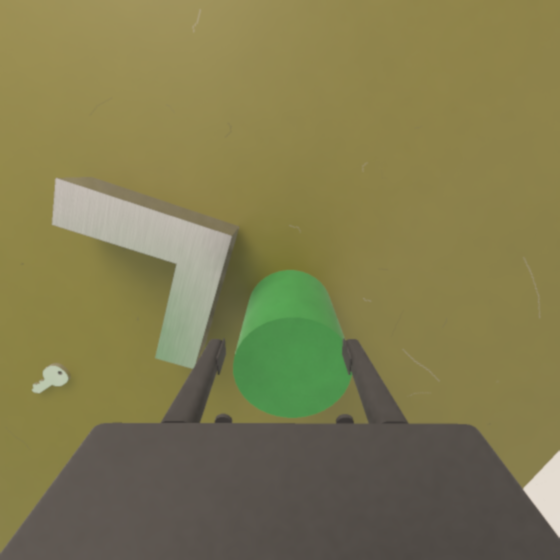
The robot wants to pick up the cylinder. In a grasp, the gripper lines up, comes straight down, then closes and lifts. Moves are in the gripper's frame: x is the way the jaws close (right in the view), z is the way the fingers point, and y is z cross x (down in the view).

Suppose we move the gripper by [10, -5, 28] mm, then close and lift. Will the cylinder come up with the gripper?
No.

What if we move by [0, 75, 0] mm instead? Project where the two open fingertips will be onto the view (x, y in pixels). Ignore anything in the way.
[234, 464] and [333, 464]

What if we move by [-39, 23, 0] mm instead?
[149, 387] and [259, 387]

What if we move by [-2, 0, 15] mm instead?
[226, 330] and [332, 330]

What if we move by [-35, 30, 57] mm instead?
[191, 338] and [271, 338]

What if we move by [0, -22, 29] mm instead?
[232, 280] and [334, 280]

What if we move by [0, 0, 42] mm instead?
[238, 307] and [329, 307]

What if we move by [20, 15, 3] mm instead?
[269, 370] and [379, 370]

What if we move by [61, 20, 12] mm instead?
[349, 367] and [453, 367]
